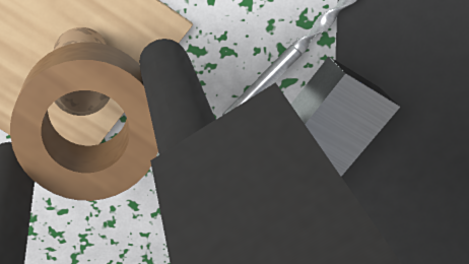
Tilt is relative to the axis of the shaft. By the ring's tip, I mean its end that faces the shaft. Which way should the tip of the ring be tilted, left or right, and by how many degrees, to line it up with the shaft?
Left, 3 degrees
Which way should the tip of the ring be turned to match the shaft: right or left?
Left
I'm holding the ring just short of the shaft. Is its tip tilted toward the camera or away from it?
Away from the camera.
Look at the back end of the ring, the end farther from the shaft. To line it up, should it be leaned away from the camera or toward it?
Away
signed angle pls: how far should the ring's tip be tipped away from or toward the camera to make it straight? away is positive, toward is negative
-5°
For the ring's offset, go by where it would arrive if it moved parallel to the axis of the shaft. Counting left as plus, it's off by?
-1.5 mm
